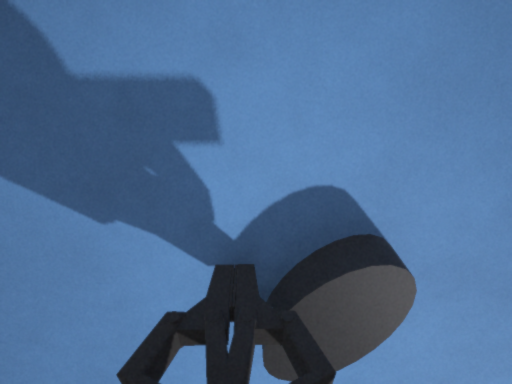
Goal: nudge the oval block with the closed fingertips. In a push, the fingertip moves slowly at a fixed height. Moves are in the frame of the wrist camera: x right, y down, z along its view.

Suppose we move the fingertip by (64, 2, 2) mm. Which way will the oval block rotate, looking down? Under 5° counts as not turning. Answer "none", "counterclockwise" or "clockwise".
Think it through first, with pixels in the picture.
The push goes from (235, 272) to (367, 275).
In the picture, it goes mostly right.
The center of mass is at (327, 312). Projected to the push's height, it's at (325, 304).
The push's line passes above the center of mass.
Pushing right, above the center of mass, turns it clockwise.
Answer: clockwise
